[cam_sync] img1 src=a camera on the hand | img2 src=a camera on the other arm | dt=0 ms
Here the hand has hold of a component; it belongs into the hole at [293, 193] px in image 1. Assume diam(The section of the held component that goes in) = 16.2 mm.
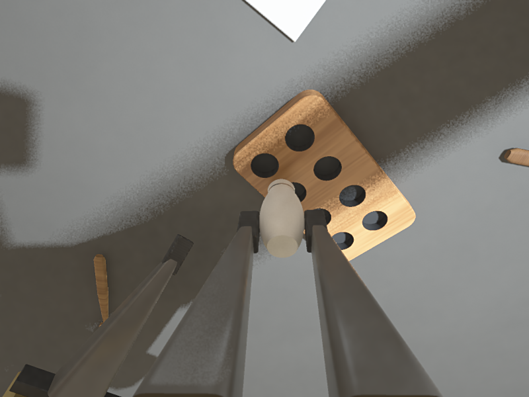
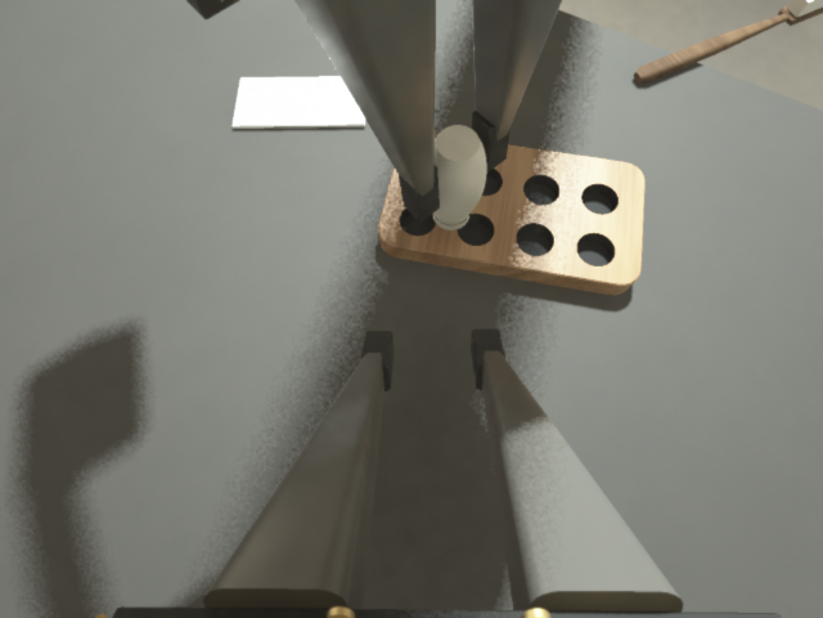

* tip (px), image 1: [281, 189]
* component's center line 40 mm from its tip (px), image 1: [282, 233]
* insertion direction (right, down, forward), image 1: [0.00, -0.57, 0.82]
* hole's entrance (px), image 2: [475, 229]
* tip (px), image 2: [450, 214]
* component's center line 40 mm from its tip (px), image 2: [456, 159]
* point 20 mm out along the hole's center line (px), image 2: [480, 204]
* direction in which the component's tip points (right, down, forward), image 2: [0.03, 0.32, 0.95]
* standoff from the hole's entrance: 9.1 mm
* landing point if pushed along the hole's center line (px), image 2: [449, 225]
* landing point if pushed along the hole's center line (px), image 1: [280, 181]
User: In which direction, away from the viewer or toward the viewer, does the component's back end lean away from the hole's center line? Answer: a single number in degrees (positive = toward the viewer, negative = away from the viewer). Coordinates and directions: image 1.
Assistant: -1
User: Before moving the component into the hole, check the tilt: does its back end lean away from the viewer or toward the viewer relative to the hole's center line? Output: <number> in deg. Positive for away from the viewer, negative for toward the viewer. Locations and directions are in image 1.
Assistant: 1
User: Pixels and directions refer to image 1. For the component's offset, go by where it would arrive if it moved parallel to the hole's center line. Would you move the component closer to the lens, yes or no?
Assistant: No
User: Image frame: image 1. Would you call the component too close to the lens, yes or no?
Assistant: Yes
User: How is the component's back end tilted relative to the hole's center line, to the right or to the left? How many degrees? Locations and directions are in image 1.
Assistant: left, 2 degrees
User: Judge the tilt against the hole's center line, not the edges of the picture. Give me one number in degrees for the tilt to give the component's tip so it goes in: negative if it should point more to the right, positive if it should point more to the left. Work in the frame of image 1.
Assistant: +2°
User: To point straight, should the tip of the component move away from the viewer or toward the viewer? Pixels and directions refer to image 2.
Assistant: toward
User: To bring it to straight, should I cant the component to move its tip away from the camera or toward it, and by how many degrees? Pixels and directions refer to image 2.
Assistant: Tip toward the camera, 2°
